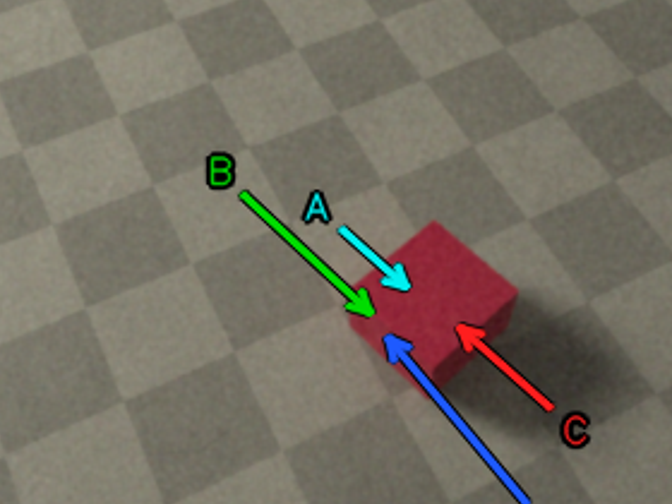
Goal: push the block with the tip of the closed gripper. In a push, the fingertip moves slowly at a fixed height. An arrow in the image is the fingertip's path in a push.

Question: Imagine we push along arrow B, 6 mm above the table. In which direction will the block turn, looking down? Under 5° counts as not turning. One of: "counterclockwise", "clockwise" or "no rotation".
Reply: counterclockwise
